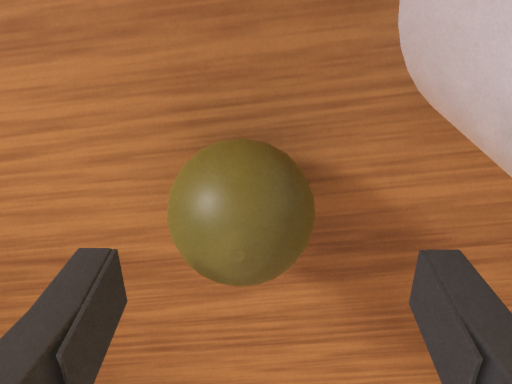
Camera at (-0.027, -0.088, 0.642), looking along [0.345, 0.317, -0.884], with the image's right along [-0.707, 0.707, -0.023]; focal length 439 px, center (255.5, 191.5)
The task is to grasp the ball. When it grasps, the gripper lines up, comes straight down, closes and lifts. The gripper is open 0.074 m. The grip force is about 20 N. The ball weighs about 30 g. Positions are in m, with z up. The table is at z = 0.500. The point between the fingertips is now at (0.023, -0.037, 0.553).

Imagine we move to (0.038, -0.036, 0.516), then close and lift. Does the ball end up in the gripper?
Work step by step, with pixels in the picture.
Open fingertips: (132, 233) and (346, 233)
Their height above the table: 0.016 m
Way in: clear.
The fingers overlap it by 0.030 m from their tips.
Width at the pads: 0.044 m
Once gripped, the pads press on it about 10° from head-on.
Weight: about 30 g
Center of mass: (241, 211), 0.013 m horizontally from the middle of where it's gripped
The pads can hold that.
Answer: Yes.

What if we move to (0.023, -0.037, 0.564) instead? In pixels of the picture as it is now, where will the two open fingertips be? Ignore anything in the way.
(110, 303) and (426, 306)

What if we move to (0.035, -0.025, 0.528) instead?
(153, 268) and (382, 269)
